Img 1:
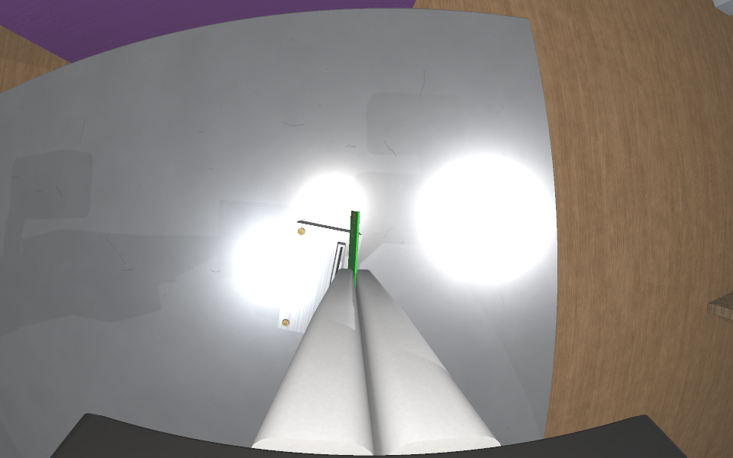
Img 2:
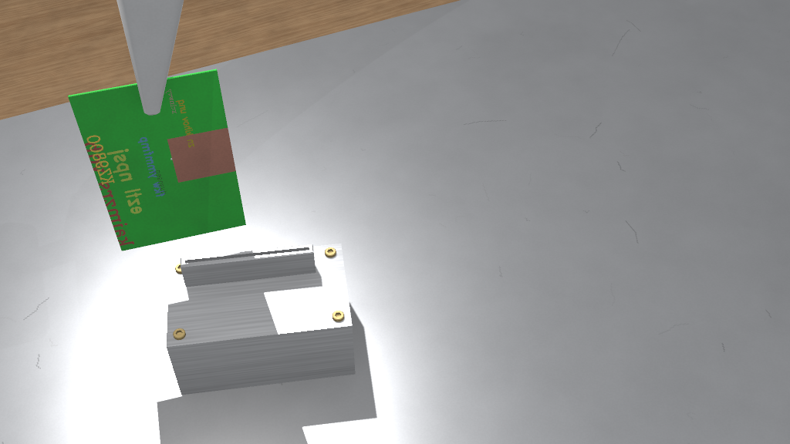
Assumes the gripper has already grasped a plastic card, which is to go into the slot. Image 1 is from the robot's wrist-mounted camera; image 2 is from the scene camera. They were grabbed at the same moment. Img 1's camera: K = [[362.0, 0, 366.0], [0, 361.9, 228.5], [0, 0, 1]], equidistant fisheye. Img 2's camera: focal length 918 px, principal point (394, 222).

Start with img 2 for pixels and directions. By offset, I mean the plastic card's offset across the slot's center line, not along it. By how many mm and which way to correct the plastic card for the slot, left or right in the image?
24.8 mm right

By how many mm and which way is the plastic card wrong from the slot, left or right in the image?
24.8 mm left

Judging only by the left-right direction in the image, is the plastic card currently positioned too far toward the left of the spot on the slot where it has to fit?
Yes

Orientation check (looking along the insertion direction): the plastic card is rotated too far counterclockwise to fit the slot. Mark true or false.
True

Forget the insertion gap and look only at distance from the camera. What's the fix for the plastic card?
Move it toward the camera.
